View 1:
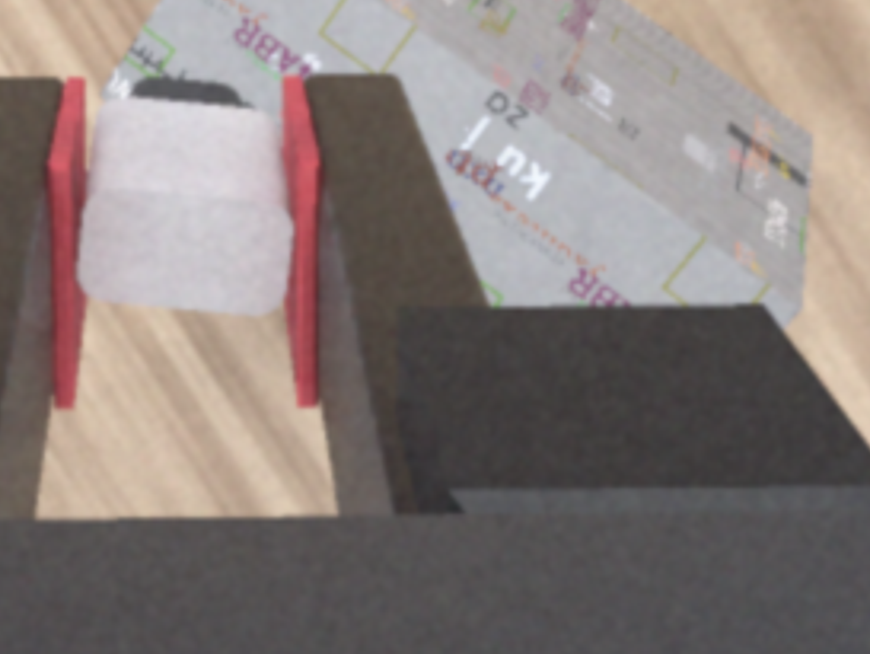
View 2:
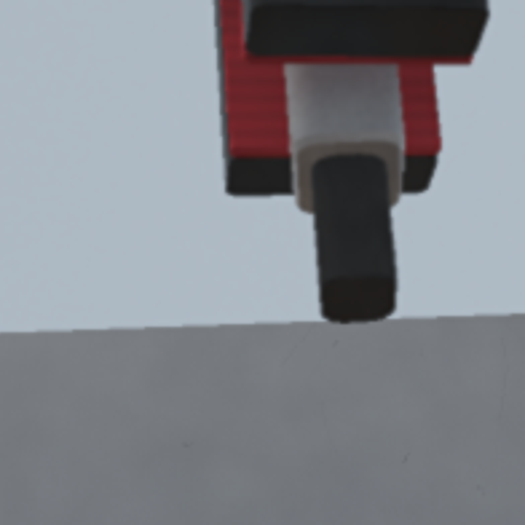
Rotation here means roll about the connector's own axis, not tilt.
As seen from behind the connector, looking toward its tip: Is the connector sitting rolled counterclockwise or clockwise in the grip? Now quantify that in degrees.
clockwise, 6 deg
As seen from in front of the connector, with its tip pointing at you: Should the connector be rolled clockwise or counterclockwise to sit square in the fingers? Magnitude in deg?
clockwise, 6 deg
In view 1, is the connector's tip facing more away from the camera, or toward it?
away
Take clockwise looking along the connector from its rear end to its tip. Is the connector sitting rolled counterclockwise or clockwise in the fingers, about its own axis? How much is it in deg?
clockwise, 6 deg
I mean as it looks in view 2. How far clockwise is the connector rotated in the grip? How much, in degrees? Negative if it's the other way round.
-6
